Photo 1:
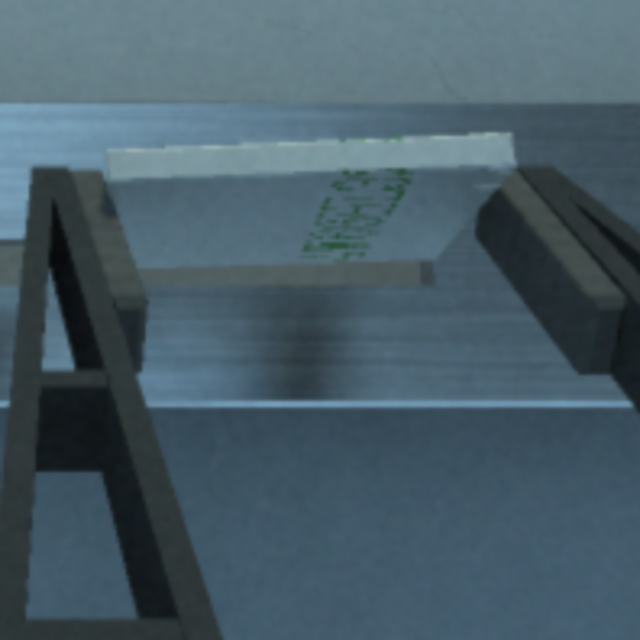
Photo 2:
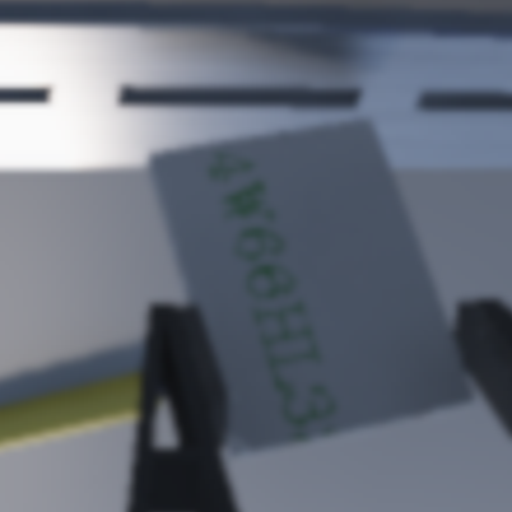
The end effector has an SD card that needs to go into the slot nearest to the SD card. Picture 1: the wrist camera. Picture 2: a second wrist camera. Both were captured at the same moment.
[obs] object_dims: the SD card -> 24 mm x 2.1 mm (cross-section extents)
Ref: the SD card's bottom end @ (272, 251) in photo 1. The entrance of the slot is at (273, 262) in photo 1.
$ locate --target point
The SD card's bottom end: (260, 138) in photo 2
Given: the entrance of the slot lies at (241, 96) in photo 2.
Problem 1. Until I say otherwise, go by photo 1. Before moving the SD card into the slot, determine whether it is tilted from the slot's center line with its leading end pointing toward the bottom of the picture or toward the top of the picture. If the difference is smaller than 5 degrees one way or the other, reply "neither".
neither
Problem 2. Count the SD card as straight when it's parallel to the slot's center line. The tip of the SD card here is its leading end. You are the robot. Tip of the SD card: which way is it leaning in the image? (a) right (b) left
a
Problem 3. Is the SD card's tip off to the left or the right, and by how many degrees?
The right, 11°
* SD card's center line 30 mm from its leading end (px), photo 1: (303, 165)
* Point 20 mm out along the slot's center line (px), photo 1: (347, 216)
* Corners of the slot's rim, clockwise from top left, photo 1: (113, 239), (430, 239), (435, 286), (115, 286)
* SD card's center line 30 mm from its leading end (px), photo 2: (350, 413)
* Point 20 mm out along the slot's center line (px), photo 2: (262, 269)
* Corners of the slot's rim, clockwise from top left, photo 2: (119, 84), (364, 88), (355, 109), (115, 106)
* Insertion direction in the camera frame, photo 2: [0.00, -0.87, 0.49]
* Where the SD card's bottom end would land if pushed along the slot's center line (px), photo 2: (254, 97)
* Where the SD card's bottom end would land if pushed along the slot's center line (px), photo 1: (255, 262)
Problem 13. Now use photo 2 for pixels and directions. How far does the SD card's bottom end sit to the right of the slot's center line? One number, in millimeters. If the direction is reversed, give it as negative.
1.4
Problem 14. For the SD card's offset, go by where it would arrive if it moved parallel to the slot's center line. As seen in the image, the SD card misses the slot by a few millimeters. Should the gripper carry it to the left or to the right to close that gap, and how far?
To the left, 1.4 mm
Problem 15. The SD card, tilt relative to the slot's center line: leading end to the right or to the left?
Left
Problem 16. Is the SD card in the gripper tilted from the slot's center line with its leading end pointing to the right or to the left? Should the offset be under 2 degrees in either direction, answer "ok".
Left
